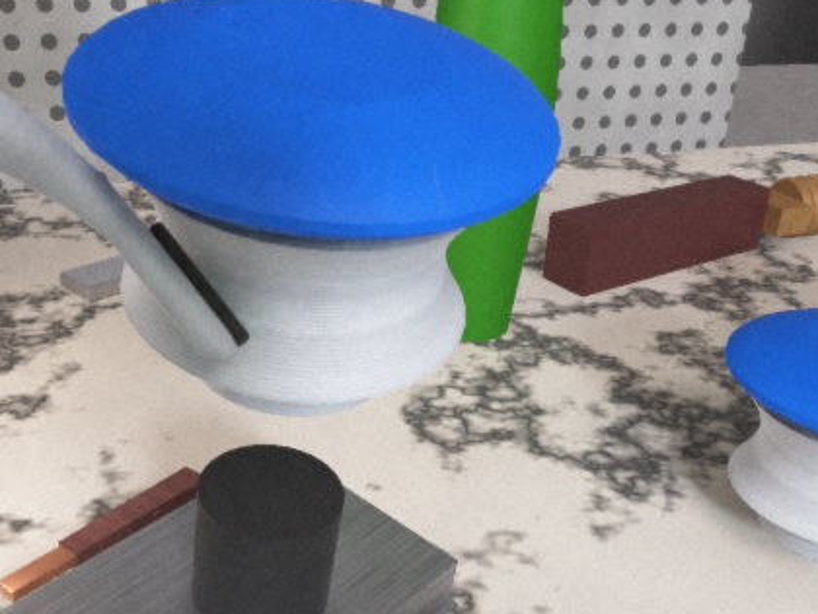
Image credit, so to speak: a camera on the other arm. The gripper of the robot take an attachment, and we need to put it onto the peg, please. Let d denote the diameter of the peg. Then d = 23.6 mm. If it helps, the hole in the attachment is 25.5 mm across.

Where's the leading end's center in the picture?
[290, 348]
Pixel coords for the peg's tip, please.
[271, 489]
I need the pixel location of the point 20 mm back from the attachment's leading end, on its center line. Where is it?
[303, 226]
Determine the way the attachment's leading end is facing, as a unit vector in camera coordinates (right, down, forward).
[-0.14, 0.76, 0.64]
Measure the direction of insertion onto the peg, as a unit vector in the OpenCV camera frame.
[-0.14, 0.82, 0.55]
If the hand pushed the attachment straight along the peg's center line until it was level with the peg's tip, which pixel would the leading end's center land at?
[271, 506]
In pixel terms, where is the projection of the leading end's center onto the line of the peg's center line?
[289, 333]
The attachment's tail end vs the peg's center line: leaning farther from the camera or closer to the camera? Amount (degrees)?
6° closer
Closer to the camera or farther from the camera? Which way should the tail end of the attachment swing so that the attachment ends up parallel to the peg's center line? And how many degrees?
6° farther
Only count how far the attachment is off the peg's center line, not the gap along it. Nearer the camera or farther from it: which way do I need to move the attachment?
Farther from it.
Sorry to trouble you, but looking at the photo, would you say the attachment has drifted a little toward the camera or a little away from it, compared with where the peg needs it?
toward
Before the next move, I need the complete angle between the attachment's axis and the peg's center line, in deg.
6
